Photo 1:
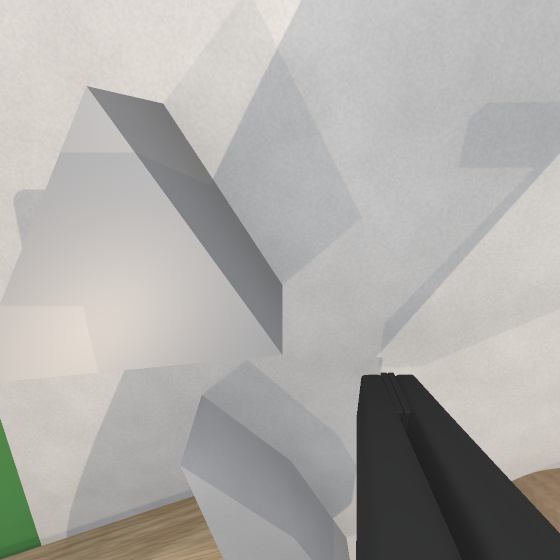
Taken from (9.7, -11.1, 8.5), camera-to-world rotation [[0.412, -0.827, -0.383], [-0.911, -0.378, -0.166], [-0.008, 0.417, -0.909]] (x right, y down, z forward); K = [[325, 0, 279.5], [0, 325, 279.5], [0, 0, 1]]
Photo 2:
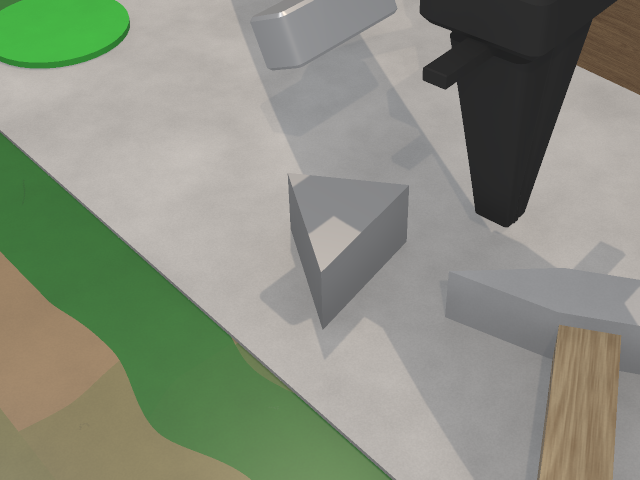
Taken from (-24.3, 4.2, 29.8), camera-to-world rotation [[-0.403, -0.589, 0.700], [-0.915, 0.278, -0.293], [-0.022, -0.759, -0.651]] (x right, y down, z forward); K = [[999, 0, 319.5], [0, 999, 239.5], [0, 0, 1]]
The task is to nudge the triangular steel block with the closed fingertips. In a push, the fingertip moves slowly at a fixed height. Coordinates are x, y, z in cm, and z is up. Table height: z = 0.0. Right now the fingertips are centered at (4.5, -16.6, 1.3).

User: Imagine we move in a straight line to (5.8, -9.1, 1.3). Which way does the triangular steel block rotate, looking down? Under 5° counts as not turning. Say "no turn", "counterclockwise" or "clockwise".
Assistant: counterclockwise

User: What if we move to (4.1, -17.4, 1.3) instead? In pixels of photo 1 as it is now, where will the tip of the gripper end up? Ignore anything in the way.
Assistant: (397, 413)
